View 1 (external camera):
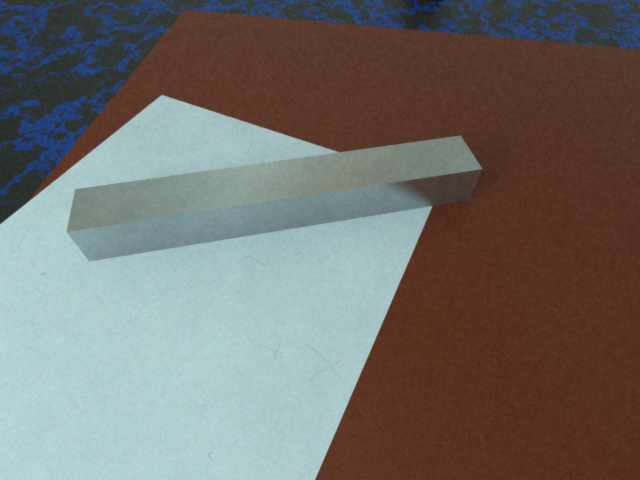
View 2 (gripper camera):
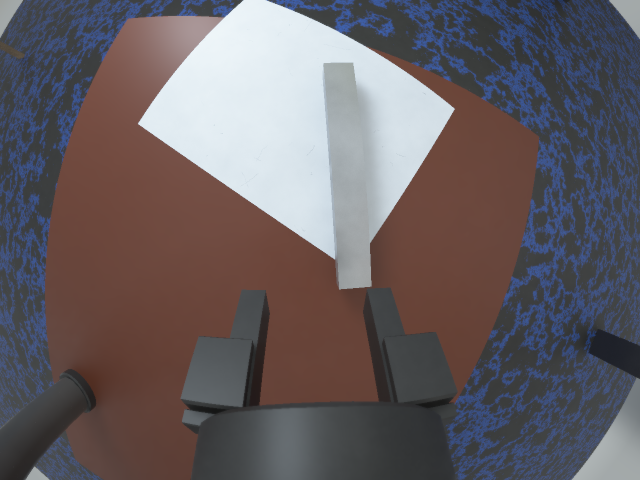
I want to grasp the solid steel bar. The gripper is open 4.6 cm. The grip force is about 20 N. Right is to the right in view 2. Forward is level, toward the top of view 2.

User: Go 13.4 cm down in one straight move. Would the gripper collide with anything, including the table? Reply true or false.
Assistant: false
